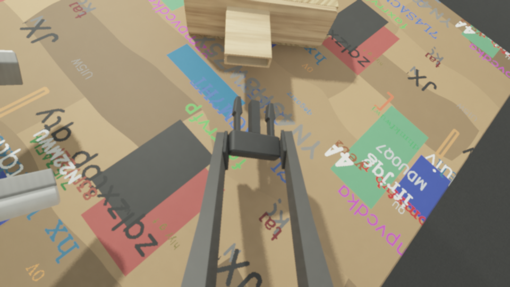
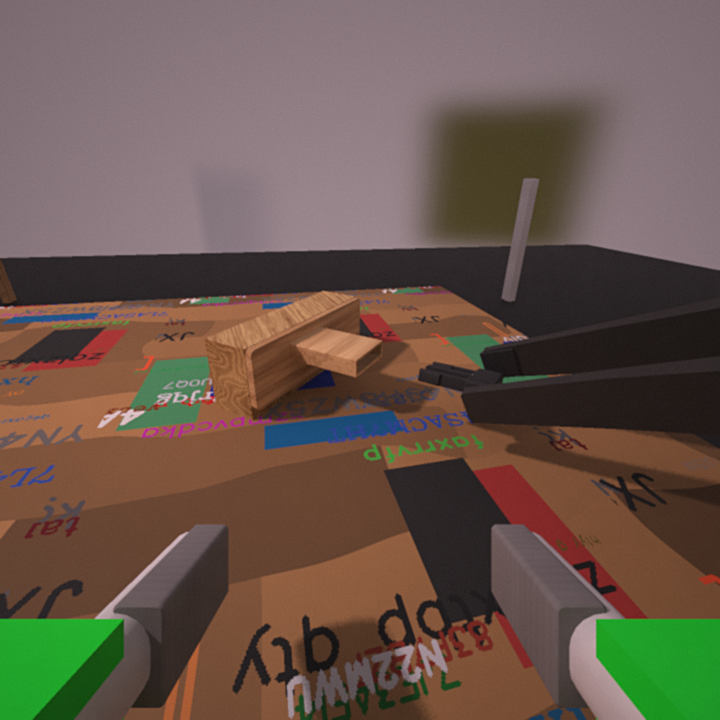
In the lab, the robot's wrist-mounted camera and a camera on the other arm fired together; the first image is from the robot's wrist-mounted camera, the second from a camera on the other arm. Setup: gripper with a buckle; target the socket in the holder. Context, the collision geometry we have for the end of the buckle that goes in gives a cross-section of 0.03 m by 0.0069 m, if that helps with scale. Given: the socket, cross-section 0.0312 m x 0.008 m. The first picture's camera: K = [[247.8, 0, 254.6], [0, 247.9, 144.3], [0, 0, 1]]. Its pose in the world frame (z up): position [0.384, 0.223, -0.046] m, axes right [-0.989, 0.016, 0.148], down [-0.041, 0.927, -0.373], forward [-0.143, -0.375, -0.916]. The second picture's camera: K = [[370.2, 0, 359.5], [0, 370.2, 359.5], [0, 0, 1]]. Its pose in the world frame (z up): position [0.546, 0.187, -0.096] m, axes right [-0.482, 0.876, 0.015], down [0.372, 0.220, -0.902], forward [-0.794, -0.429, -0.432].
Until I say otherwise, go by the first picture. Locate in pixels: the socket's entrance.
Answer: [247, 60]
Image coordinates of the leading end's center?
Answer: [253, 102]
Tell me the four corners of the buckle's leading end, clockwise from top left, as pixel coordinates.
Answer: [236, 95], [273, 103], [269, 108], [233, 101]
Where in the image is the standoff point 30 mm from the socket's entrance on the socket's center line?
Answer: [248, 95]
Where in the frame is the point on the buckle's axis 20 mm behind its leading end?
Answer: [254, 128]
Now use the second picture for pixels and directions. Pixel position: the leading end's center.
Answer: [426, 370]
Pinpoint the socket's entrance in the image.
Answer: [369, 358]
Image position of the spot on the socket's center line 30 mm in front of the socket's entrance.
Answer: [416, 369]
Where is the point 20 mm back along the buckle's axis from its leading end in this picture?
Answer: [460, 378]
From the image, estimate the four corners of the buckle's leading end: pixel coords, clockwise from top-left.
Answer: [419, 368], [434, 361], [432, 372], [417, 380]
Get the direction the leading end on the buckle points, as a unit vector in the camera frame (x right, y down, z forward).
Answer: [-0.88, -0.21, 0.43]
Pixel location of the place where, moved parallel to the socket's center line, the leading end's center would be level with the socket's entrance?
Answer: [373, 357]
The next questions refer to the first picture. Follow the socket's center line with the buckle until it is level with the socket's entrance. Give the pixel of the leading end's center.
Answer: [253, 62]
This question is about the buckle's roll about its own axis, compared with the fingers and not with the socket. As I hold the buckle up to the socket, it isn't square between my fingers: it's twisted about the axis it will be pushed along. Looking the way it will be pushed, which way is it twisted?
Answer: Clockwise
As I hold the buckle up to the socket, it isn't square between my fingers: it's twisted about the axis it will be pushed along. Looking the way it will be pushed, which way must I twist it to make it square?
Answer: Counterclockwise
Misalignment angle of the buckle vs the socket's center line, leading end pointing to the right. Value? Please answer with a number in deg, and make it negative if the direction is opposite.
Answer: 0
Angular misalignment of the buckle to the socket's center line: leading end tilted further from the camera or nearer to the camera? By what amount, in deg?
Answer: 1 degree further
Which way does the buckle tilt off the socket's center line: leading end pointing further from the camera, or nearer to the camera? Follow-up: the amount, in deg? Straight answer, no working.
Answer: 1 degree further
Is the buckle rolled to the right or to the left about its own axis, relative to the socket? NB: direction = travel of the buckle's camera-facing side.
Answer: right
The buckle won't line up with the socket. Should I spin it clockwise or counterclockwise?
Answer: Spin it 14° counterclockwise.
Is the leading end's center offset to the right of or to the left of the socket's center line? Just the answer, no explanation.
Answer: right
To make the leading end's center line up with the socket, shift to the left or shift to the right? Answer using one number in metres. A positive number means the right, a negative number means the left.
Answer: -0.0039
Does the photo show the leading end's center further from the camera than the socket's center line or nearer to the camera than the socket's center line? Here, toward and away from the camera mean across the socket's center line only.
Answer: further
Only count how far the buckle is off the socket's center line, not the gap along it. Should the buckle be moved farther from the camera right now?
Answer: No
